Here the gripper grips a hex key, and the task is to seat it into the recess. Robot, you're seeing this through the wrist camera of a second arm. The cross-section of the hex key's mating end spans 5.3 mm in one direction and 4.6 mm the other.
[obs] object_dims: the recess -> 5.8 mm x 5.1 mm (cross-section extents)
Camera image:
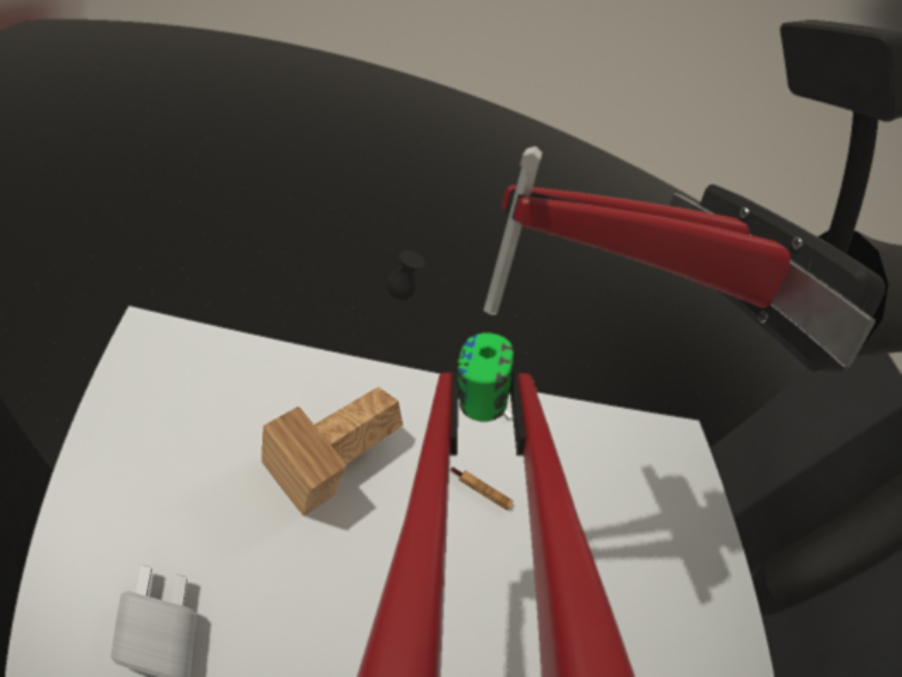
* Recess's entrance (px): [487, 352]
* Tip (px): [490, 311]
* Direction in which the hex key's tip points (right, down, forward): [-0.20, 0.83, 0.51]
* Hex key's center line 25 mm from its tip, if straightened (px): [492, 246]
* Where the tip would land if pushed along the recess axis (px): [490, 313]
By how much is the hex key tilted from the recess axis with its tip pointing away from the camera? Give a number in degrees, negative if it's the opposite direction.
-10
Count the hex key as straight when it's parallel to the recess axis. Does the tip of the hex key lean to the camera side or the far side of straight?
It leans to the camera side, by 10°.
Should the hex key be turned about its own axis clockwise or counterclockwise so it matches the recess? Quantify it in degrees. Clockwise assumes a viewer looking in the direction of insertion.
Unclear from this view: somewhere between 20 degrees clockwise and 9 degrees counterclockwise. A closer look or another angle would help.
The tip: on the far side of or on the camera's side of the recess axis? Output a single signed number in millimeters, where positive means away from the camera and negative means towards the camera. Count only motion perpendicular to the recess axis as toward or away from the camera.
+19.5
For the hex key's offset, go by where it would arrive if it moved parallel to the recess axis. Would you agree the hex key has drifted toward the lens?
No
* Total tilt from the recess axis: 16 degrees
